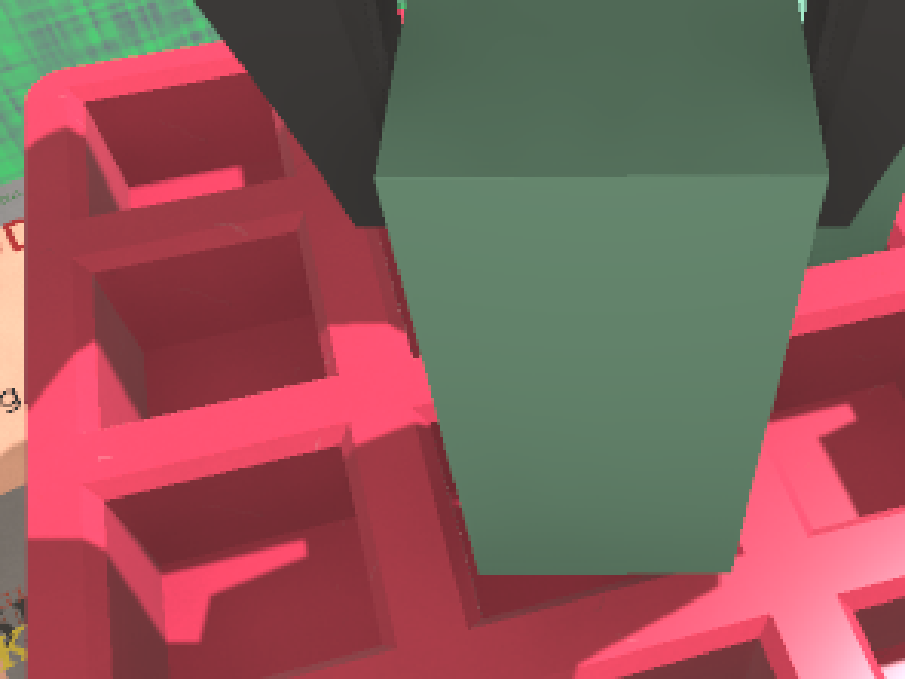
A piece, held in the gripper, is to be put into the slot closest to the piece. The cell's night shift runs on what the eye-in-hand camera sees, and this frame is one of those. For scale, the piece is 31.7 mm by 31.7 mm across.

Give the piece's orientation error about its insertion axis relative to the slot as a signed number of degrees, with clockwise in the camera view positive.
17°
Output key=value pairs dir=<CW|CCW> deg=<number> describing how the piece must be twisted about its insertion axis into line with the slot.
dir=CCW deg=17
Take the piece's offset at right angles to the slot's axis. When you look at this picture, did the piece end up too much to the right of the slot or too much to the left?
right
